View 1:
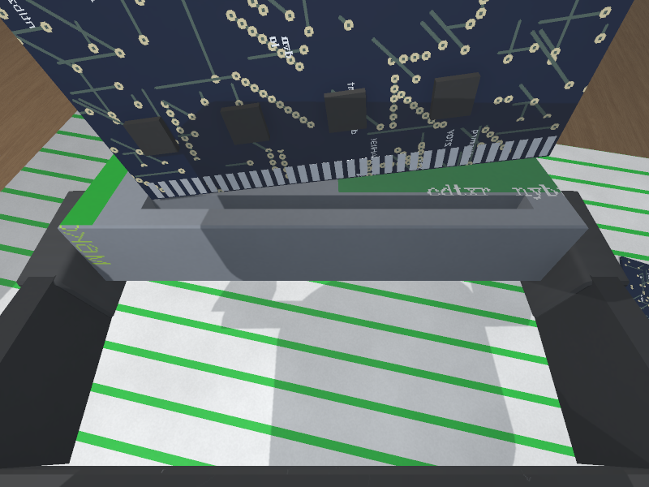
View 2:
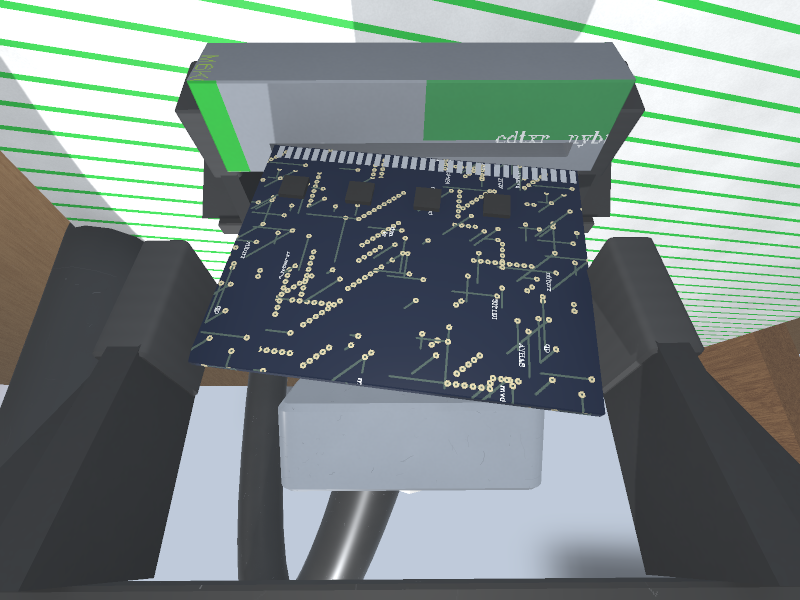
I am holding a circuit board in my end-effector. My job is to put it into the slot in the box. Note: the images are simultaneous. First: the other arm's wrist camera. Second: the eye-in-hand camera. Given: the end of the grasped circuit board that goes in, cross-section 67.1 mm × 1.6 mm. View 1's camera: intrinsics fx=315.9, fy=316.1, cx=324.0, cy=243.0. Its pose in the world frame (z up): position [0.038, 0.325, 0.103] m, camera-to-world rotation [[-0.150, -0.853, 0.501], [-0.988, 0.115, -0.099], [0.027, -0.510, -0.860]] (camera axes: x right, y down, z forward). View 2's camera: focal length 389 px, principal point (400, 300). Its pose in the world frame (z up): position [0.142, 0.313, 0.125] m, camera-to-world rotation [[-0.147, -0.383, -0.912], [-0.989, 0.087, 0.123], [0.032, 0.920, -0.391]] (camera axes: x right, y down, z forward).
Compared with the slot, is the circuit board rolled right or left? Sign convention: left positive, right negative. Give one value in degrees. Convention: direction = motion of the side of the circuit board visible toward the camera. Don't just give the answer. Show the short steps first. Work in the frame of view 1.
Across its leading end, its midline runs from (160, 196) to (538, 154)
Matched to the slot, that would run from (160, 195) to (538, 155)
So it's rolled about 0°
Answer: 0

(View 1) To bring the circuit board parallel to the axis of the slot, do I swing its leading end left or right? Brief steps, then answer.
Leading end at (337, 176)
20 mm back along its center line: (320, 51)
If it were straight, that would be at (342, 44)
The difference has a component of 21.6 px left
At about 8.25 px/mm, that's 21.6 / 8.25 = 2.6 mm
Its rear end leans asin(2.6 / 20) = 7° that way, so its leading end points right
Answer: Left

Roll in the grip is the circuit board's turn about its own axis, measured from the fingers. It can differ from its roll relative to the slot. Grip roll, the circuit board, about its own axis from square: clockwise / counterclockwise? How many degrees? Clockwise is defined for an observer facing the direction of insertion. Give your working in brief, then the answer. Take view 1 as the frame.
Across its leading end, its midline runs from (160, 196) to (538, 154)
Square in the fingers, that would run from (160, 195) to (538, 155)
So it's rolled about 0°
Answer: 0 degrees

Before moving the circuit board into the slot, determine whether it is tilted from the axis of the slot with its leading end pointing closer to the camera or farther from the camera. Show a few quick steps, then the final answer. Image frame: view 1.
If it were straight, the circuit board would be seen about 53° from end-on
It's seen about 48° from end-on
Its rear end leans 53 - 48 = 5° closer to the camera, so its leading end points farther from the camera
Answer: Farther

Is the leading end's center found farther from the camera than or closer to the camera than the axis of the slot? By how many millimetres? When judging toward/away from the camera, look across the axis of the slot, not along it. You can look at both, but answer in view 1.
Farther, 1.0 mm

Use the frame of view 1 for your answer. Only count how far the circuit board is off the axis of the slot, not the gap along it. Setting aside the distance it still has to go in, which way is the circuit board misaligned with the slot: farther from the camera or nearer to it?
Farther

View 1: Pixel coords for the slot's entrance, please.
(337, 201)

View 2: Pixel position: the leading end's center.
(421, 159)

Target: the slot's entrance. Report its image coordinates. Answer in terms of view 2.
(421, 150)

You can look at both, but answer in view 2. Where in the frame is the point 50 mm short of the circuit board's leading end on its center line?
(389, 376)

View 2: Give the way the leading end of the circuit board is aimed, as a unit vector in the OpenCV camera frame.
[0.13, -0.87, 0.47]

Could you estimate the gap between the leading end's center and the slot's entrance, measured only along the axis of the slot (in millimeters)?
4.7 mm

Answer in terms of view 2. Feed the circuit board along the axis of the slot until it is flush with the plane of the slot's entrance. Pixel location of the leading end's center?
(421, 146)

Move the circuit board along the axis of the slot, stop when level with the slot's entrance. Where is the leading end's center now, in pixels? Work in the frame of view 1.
(336, 198)
